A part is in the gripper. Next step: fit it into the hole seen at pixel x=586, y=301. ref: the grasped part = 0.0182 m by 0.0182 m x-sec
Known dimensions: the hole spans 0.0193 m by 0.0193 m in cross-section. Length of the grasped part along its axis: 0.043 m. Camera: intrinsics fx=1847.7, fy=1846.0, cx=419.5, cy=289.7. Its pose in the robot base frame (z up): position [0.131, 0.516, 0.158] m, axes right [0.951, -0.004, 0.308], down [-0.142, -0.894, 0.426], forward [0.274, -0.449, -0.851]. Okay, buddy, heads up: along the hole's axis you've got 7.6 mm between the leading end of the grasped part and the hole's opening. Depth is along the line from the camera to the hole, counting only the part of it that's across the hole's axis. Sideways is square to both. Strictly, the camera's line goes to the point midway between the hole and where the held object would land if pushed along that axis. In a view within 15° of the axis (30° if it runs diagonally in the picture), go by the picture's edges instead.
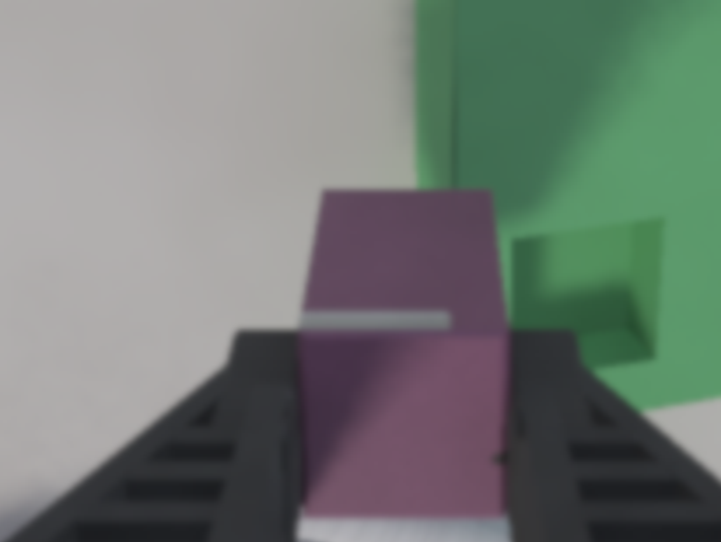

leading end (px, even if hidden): (407,267)
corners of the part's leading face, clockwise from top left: (328,192), (485,192), (484,339), (330,339)
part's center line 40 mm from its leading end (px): (404,413)
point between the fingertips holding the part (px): (405,390)
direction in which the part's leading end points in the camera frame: [0.00, -0.34, 0.94]
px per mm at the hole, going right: 8.4
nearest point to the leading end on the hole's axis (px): (611,329)
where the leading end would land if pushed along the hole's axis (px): (386,239)
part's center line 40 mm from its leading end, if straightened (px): (540,449)
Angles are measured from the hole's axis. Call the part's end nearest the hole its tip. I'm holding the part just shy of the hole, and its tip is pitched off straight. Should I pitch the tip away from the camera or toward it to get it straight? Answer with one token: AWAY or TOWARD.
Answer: TOWARD
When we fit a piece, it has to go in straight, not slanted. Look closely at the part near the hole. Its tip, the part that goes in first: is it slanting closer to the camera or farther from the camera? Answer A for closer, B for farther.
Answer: B
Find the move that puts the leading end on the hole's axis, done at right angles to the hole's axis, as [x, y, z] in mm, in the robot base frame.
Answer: [24.8, -11.8, 0.0]
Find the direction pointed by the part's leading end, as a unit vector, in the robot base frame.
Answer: [0.31, -0.12, -0.94]
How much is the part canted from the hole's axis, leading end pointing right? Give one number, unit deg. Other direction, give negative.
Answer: 10.3
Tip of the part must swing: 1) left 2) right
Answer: 1
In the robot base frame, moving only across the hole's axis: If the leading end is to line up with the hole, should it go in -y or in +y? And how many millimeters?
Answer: -y, 12 mm
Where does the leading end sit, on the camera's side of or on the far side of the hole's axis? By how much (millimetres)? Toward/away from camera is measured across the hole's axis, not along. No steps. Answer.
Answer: camera's side, 24 mm
